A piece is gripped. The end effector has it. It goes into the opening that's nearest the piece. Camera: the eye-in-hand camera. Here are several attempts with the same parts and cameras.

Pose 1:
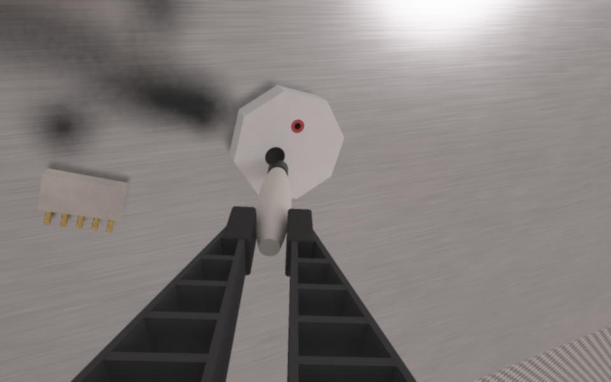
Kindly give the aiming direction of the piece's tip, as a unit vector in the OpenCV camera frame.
[-0.02, -0.47, 0.88]

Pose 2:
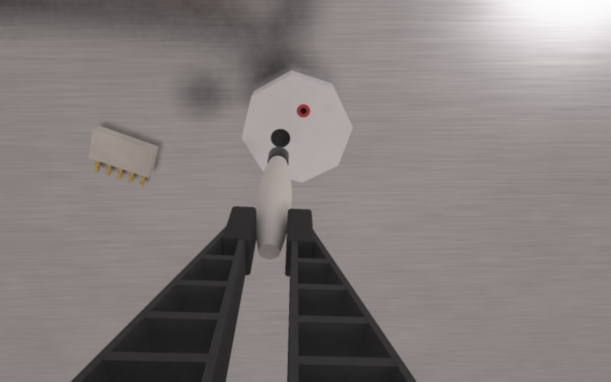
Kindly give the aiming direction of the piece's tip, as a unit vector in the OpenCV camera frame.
[-0.01, -0.59, 0.81]

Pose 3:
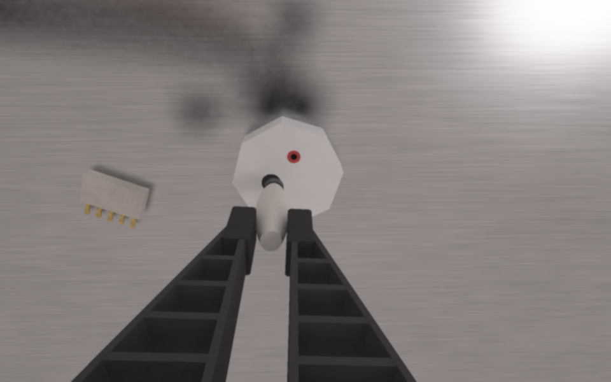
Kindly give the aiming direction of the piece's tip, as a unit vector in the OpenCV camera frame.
[-0.07, -0.29, 0.95]

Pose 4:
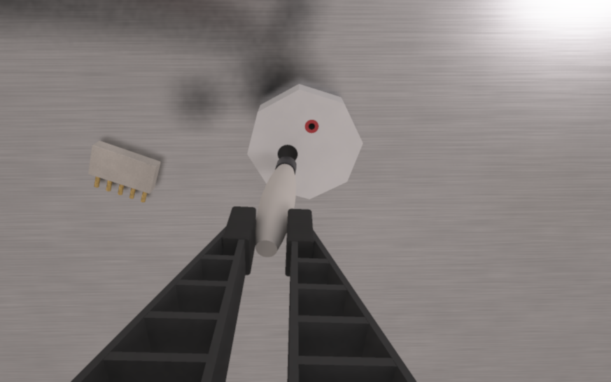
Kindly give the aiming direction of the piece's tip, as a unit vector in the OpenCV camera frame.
[0.06, -0.50, 0.86]

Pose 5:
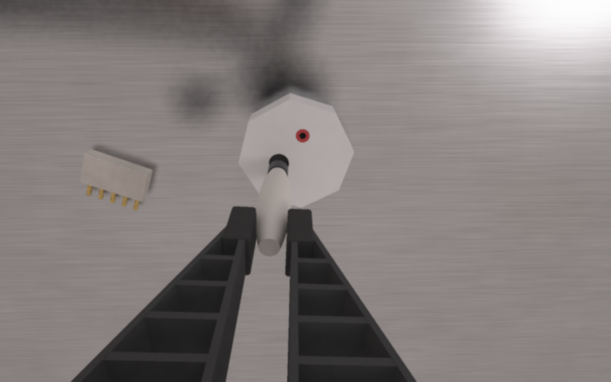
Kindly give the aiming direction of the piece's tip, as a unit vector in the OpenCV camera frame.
[-0.02, -0.46, 0.89]

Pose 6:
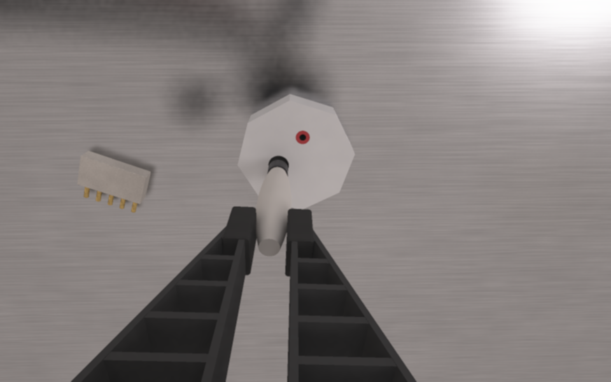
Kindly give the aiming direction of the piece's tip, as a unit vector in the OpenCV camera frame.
[-0.02, -0.47, 0.88]

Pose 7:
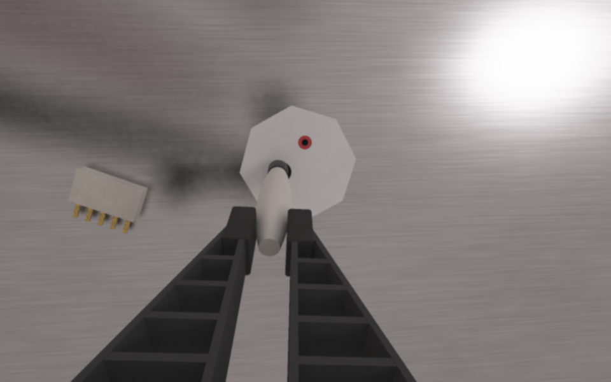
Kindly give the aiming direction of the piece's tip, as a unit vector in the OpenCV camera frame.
[-0.02, -0.47, 0.88]
